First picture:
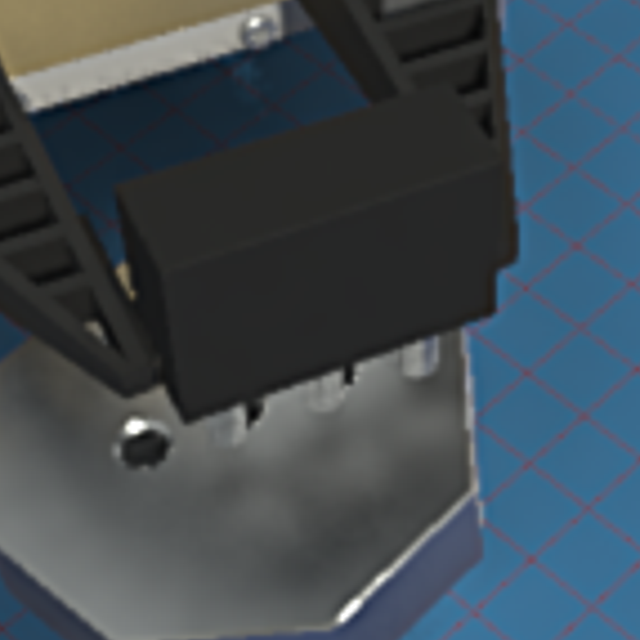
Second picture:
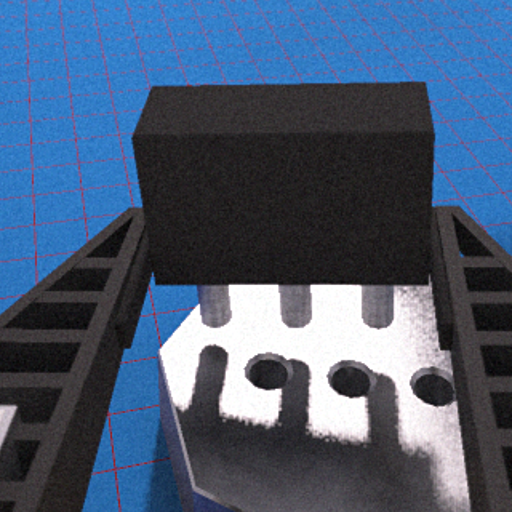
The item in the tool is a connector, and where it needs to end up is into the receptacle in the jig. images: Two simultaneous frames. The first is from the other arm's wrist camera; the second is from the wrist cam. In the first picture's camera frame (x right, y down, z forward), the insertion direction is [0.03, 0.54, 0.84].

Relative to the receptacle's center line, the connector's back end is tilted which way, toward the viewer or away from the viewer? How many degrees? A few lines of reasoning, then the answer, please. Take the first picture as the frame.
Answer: Leading end at (322,395)
30 mm back along its center line: (313,214)
If it were straight, that would be at (285,220)
The difference has a component of 1.8 px away from the viewer
At about 7.3 px/mm, that's 1.8 / 7.3 = 0.2 mm
Its back end leans asin(0.2 / 30) = 0° that way
Answer: 0°
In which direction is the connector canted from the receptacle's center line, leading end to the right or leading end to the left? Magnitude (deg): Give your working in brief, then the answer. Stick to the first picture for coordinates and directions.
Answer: Leading end at (322,395)
30 mm back along its center line: (313,214)
If it were straight, that would be at (285,220)
The difference has a component of 28.7 px to the right
At about 9.77 px/mm, that's 28.7 / 9.77 = 2.9 mm
Its back end leans asin(2.9 / 30) = 6° that way, so its leading end points to the left
Answer: left, 6°
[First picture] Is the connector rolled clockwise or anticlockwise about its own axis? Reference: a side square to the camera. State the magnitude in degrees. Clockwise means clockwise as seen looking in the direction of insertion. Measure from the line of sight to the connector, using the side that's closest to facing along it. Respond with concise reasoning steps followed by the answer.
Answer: Across its leading end, its midline runs from (207,436) to (433,355)
Square to the camera, that would run from (198,401) to (445,390)
So it's rolled about 22° anticlockwise
Answer: anticlockwise, 22°
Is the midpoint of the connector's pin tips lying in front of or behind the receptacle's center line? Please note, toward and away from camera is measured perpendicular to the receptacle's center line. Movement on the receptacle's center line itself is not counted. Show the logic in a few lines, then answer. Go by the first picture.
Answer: The first picture: leading end at (322,395), receptacle at (239,405)
The second picture: leading end at (296,317), receptacle at (351,378)
Let g be the gap along the axis, d the offset away from the first picture's camera, and s the offset to the right in the first picture
s ≈ 9.7 mm
In the first picture it looks -1.3 mm out along the axis: 0.61 g + 0.79 d - 0.03 s = -1.3
In the second picture it looks 7.3 mm out along the axis: 0.67 g - 0.74 d + 0.08 s = 7.3
Solving: g = 4.5 mm, d = -4.7 mm
Answer: in front
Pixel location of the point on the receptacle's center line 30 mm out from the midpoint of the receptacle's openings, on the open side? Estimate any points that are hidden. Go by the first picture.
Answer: (192,237)
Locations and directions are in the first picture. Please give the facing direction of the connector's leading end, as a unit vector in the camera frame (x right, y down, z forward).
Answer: [-0.06, 0.57, 0.82]
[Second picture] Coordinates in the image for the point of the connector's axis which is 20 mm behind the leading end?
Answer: (290,208)
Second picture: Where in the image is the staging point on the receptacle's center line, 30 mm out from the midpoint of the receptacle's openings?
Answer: (371,213)
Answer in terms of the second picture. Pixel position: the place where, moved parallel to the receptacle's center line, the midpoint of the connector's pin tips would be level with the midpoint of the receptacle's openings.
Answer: (295,339)
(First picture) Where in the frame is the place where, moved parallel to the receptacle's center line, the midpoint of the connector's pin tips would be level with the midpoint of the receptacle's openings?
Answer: (327,418)
